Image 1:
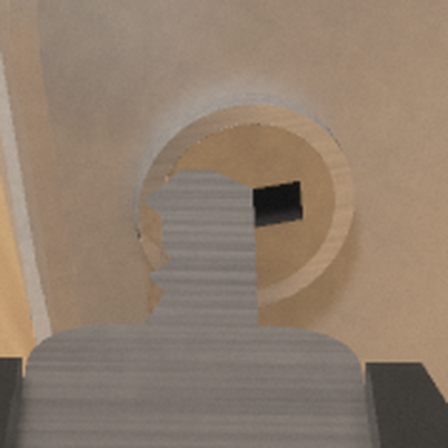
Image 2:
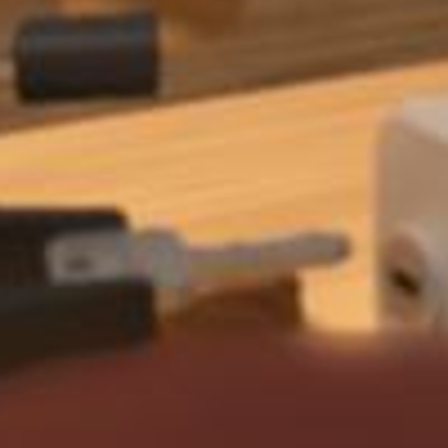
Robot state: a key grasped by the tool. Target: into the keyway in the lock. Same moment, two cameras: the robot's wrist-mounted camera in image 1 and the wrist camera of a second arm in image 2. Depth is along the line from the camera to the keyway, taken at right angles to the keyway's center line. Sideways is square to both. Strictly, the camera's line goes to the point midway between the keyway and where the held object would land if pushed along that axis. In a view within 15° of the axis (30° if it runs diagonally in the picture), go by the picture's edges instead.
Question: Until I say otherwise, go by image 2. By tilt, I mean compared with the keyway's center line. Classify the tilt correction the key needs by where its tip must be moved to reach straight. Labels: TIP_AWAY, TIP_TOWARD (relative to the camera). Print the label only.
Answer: TIP_AWAY
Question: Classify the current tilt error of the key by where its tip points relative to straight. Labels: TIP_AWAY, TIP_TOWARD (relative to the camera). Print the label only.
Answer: TIP_TOWARD
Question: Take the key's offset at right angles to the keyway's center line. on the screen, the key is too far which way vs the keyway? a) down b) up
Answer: b
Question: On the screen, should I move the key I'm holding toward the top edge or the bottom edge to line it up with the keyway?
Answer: bottom
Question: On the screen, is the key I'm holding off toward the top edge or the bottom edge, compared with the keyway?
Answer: top
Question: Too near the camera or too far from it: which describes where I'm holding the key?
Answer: Too far from it.
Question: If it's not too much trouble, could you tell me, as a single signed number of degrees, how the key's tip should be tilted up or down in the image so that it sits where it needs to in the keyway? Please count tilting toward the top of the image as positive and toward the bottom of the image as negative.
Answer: +4°
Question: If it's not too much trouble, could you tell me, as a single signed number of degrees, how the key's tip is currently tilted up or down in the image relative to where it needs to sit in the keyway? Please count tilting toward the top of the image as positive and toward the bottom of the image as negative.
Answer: -4°
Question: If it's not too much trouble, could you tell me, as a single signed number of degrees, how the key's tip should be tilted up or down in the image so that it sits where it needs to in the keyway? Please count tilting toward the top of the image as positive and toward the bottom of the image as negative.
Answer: +4°
